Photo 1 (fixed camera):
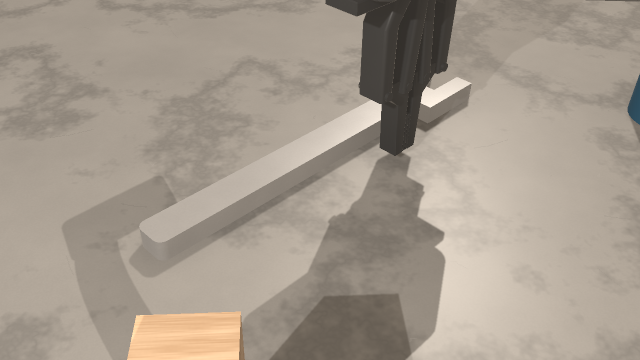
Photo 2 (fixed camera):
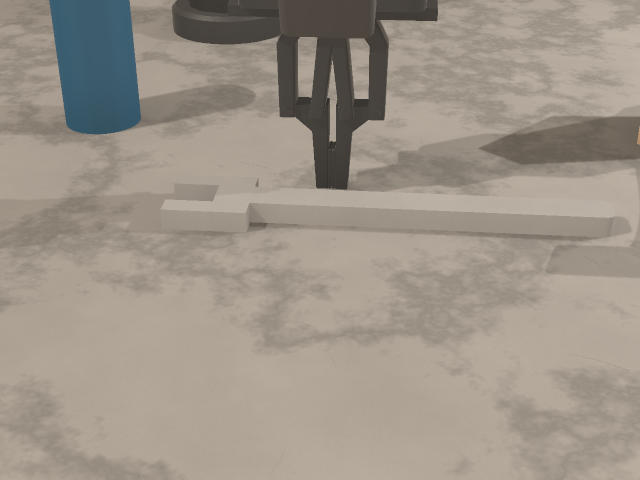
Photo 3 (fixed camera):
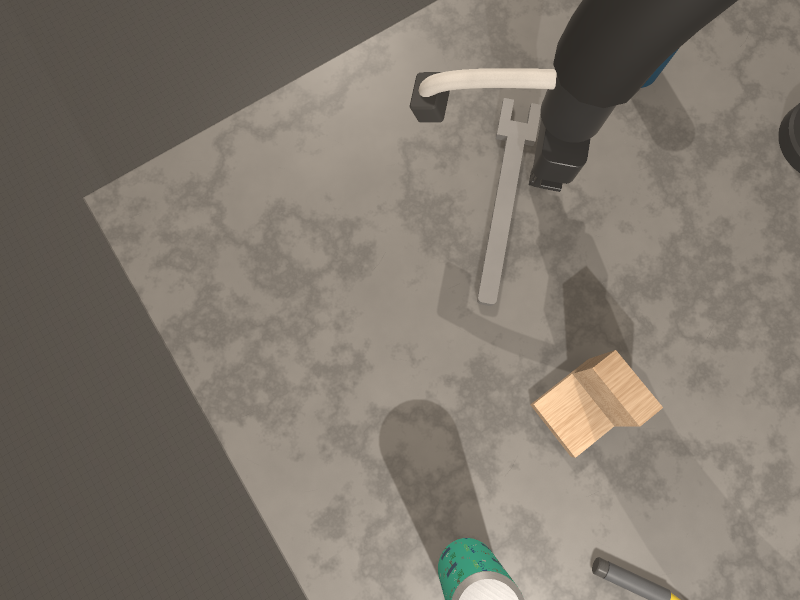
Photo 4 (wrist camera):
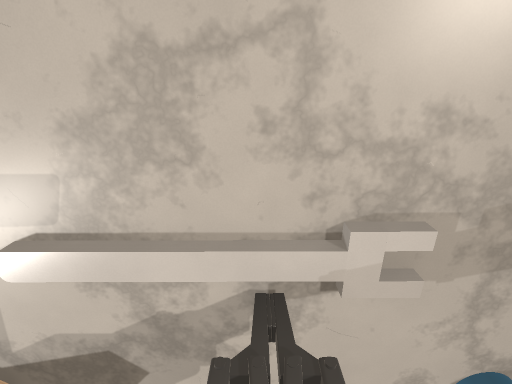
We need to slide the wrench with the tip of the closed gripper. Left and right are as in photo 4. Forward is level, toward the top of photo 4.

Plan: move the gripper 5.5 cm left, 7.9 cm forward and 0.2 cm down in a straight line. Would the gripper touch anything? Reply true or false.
true
